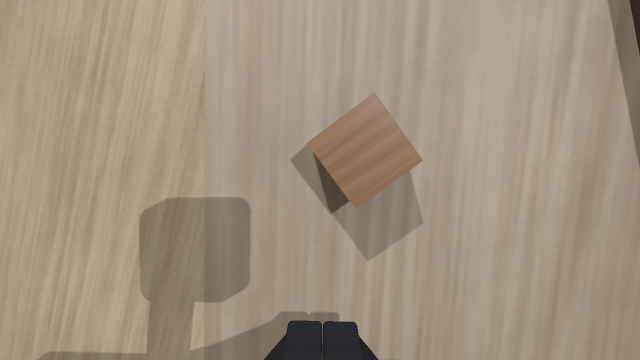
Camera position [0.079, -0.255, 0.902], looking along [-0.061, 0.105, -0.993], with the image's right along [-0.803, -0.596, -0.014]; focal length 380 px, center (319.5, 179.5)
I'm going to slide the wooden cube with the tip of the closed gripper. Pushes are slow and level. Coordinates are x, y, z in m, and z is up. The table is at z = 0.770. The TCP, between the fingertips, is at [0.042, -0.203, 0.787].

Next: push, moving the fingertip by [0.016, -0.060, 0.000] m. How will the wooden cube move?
It slides, and turns counterclockwise by about 25° (seen from above).

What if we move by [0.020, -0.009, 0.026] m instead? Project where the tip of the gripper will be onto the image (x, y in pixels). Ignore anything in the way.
[278, 319]
